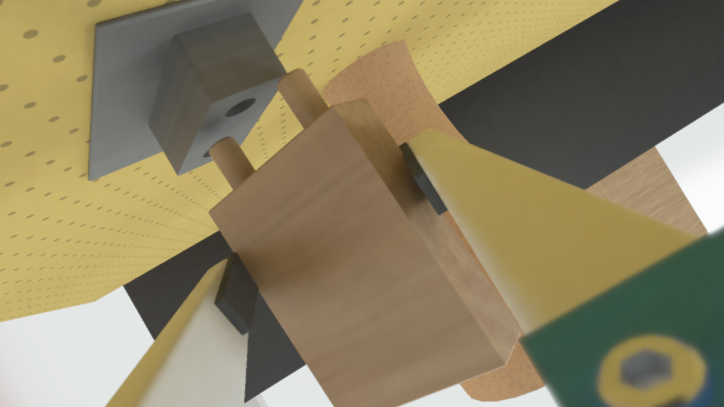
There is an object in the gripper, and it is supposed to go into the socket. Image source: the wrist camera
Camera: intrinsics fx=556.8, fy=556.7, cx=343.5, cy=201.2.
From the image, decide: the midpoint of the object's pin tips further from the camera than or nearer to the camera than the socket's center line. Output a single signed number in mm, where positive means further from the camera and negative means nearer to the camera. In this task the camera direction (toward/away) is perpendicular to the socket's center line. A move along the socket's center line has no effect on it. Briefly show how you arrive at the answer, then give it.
Leading end at (252, 112), socket at (227, 130)
Gap along the axis ≈ 2.4 mm
Pushed straight in, it lands at (247, 103)
Its miss has a component of 13.7 px nearer to the camera
Scale that way ≈ 1.09 px/mm
Offset = 13.7 / 1.09 = 12.6 mm
=> -12.6
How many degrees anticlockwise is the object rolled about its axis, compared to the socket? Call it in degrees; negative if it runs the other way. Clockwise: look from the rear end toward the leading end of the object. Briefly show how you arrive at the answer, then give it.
Across its leading end, its midline runs from (212, 150) to (299, 67)
Matched to the socket, that would run from (236, 141) to (273, 74)
So it's rolled about 26° clockwise
=> -26
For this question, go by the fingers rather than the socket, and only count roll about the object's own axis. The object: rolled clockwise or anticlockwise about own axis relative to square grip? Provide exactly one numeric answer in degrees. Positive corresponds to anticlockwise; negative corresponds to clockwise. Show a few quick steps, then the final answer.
Across its leading end, its midline runs from (212, 150) to (299, 67)
Square in the fingers, that would run from (195, 153) to (311, 69)
So it's rolled about 25° anticlockwise
=> 25
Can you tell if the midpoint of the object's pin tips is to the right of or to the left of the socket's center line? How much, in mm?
right, 7.6 mm
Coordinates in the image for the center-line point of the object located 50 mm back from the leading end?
(371, 291)
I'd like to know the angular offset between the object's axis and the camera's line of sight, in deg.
75 degrees
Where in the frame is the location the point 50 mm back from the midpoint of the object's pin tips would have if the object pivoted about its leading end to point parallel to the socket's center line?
(362, 297)
